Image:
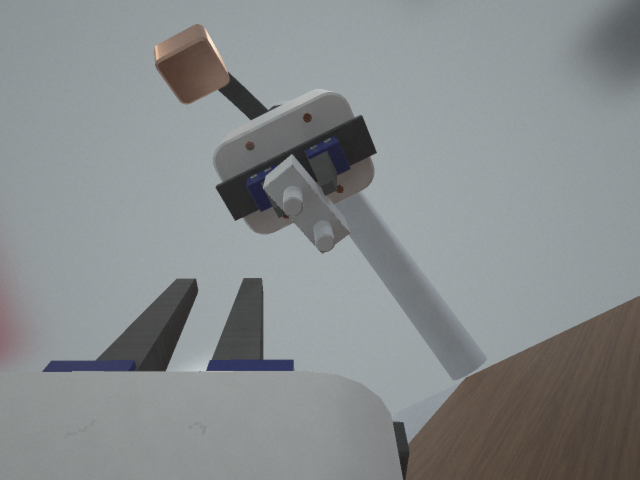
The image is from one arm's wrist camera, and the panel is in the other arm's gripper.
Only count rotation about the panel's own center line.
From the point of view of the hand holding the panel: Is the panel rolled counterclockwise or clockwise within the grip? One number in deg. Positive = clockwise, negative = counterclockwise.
14

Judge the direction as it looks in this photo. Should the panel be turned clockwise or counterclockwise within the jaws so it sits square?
Clockwise

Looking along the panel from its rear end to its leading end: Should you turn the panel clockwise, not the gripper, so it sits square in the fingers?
No

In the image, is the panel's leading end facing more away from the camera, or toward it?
Toward
